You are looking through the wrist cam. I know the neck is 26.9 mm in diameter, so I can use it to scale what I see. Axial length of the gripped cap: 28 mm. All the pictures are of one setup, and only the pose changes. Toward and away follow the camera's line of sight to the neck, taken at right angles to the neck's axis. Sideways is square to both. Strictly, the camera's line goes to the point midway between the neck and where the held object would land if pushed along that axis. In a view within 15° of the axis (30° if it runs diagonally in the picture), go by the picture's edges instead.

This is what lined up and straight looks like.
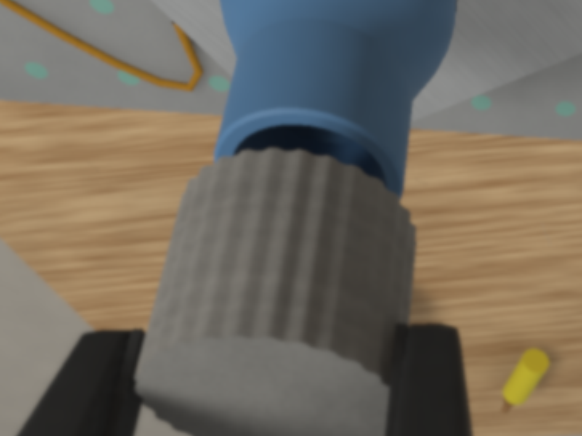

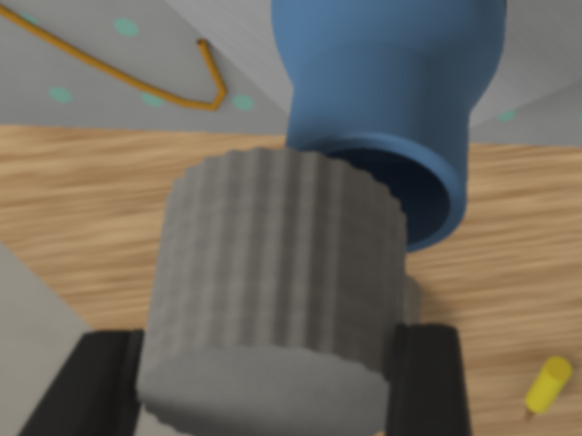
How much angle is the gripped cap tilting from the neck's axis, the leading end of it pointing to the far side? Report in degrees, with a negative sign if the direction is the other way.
-3

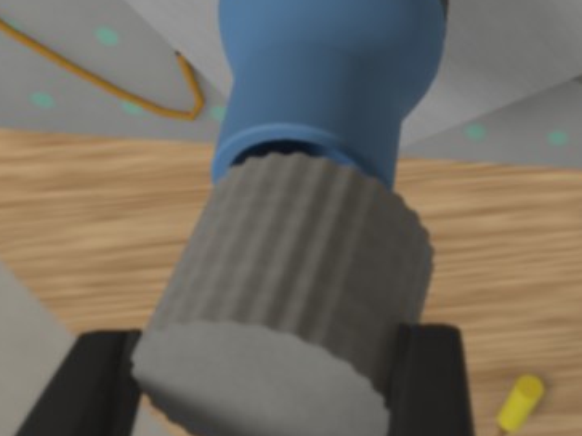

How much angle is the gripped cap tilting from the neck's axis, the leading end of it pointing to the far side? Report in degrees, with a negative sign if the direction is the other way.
1

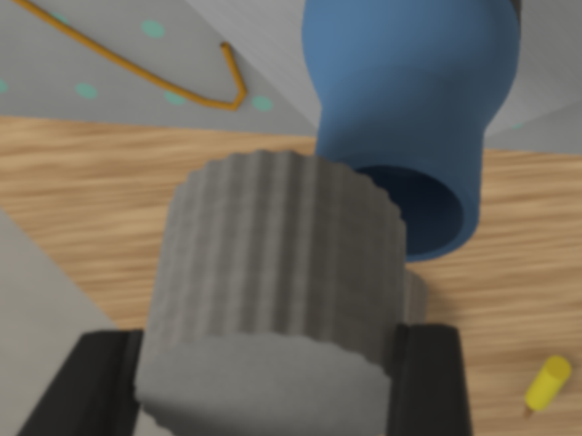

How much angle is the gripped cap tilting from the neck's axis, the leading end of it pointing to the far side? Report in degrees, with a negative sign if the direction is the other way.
2

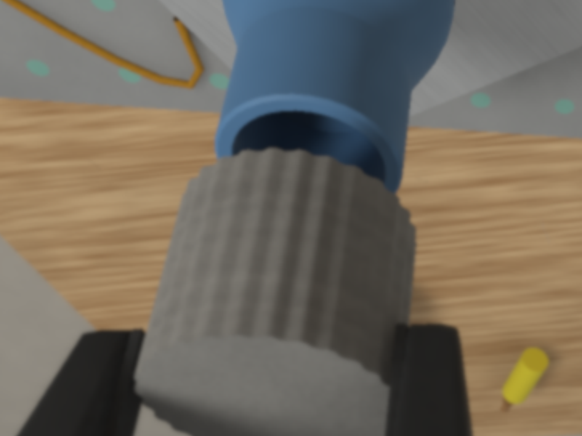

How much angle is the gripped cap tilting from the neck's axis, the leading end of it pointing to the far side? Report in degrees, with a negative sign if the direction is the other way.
0

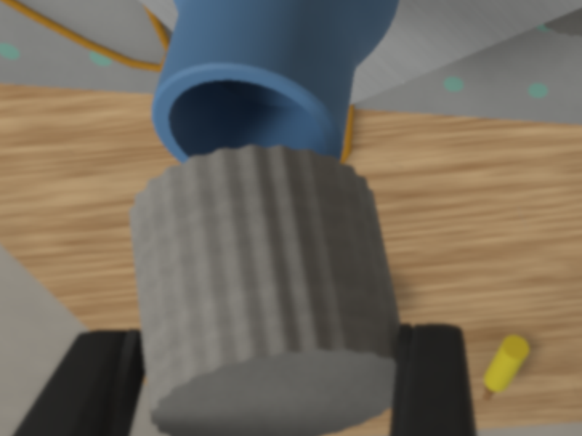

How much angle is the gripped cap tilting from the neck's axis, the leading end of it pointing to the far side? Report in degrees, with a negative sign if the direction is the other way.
-4

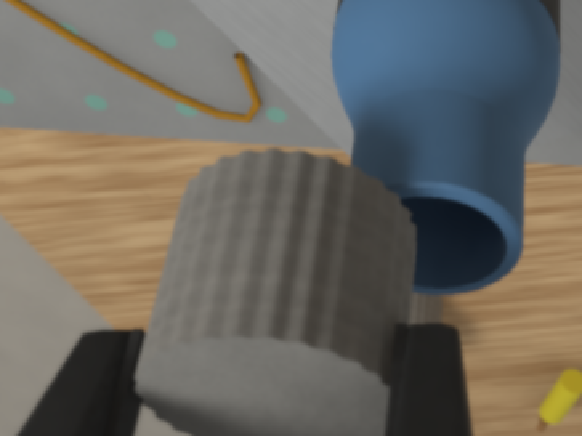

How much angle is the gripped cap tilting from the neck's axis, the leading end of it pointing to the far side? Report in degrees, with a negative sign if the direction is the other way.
0

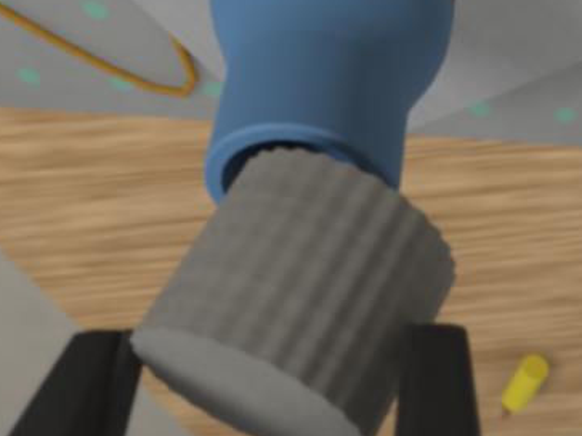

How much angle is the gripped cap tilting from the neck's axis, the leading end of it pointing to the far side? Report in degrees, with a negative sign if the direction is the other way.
-9
